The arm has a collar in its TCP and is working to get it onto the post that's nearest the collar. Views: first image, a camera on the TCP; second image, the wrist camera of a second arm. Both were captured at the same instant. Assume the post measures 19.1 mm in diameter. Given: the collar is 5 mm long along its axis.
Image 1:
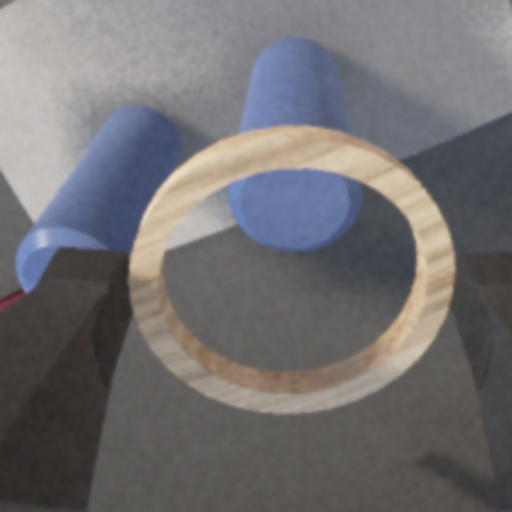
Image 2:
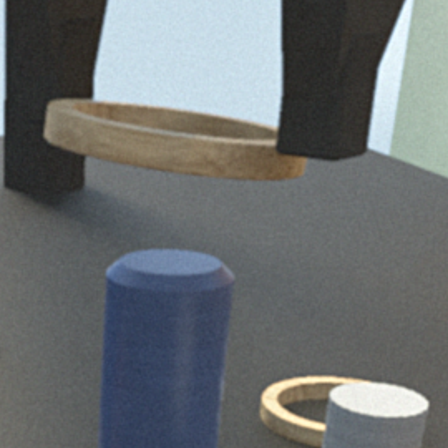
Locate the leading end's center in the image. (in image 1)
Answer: [291, 273]
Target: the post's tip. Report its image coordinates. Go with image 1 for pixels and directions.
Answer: [294, 203]
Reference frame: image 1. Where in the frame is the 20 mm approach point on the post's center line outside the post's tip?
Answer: [294, 288]
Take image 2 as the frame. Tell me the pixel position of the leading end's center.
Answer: [172, 154]
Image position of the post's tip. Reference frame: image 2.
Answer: [170, 261]
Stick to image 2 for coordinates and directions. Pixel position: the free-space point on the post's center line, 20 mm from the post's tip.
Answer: [180, 122]
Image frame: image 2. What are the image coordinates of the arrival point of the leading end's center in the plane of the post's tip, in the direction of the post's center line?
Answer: [164, 262]
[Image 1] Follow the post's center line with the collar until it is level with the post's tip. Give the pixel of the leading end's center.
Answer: [292, 208]
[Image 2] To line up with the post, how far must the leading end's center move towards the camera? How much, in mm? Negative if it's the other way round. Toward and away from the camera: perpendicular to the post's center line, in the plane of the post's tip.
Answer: -1
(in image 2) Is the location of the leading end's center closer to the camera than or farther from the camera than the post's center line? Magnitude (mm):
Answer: Closer, 1 mm
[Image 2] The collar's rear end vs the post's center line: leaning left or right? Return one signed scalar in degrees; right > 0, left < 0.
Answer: 6.7
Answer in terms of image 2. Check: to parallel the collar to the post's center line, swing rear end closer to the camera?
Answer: Yes
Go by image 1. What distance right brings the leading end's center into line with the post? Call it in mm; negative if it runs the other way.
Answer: 0
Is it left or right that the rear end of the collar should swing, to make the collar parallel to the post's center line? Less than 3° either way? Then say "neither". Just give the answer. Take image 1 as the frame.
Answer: Left
